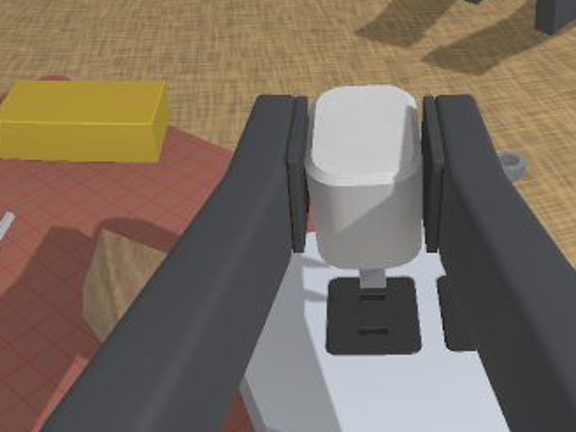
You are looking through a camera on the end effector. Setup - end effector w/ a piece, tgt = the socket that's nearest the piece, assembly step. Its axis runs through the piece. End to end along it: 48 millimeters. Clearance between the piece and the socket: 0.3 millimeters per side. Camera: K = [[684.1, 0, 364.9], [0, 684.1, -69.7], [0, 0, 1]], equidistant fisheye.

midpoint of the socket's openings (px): (372, 313)
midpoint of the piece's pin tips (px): (373, 266)
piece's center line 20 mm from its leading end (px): (369, 215)
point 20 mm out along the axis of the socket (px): (372, 259)
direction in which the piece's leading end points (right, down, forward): [0.05, 0.91, 0.40]
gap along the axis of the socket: 14.4 mm
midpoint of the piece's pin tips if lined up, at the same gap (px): (372, 275)
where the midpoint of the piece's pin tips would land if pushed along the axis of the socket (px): (372, 305)
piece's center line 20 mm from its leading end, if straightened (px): (373, 206)
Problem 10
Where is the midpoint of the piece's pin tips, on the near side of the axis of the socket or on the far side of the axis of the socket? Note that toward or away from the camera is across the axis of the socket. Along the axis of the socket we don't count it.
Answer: far side
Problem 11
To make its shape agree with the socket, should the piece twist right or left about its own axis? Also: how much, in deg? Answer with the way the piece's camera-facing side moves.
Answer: right, 1 degree
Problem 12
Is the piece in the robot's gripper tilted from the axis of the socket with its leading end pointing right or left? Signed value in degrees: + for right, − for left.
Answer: 3
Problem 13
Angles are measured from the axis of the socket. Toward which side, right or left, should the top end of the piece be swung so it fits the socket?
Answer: right
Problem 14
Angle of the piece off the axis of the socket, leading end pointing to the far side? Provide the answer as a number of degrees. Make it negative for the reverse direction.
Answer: 9
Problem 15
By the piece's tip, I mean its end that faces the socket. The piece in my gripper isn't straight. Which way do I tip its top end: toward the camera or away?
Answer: Away from the camera.
